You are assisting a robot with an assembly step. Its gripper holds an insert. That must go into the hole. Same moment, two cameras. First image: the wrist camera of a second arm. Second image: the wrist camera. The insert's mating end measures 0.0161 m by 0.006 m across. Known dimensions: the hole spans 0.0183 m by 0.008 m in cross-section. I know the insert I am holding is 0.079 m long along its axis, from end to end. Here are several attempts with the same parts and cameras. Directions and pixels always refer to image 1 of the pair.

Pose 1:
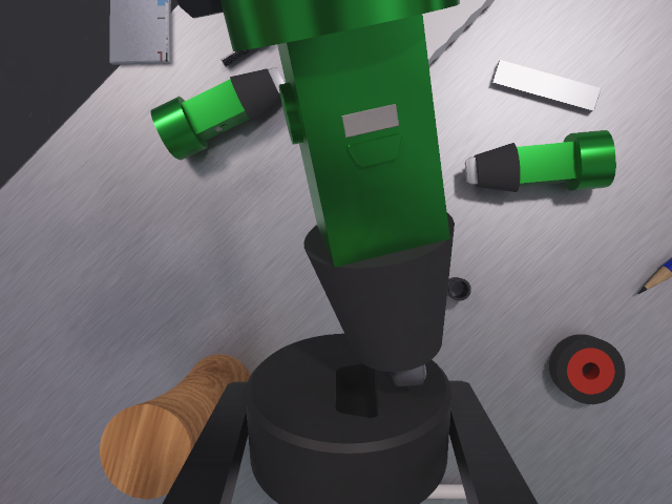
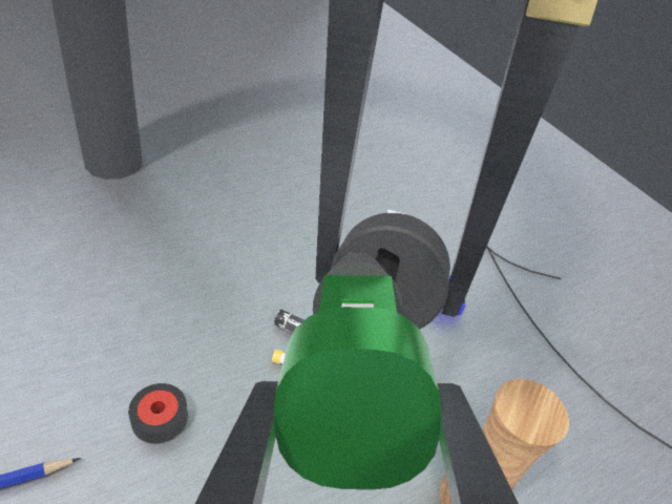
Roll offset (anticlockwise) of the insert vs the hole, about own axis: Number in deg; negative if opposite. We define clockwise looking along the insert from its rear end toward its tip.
10

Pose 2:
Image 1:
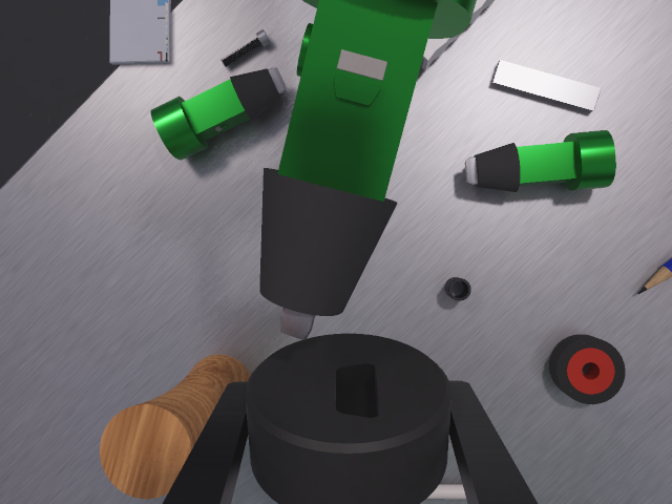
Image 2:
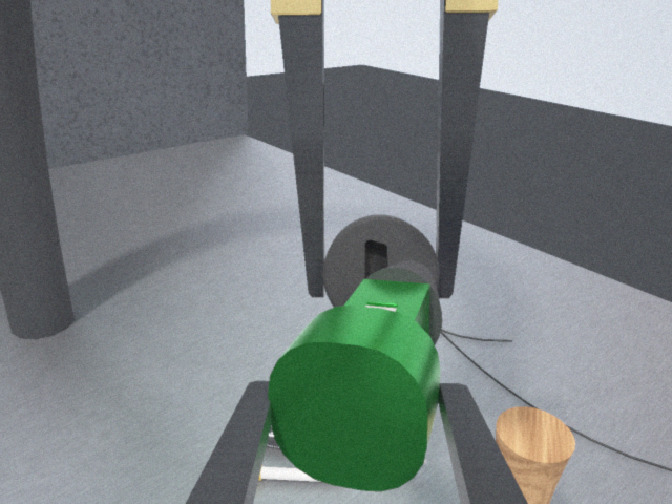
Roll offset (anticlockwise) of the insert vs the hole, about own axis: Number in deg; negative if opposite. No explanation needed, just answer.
0
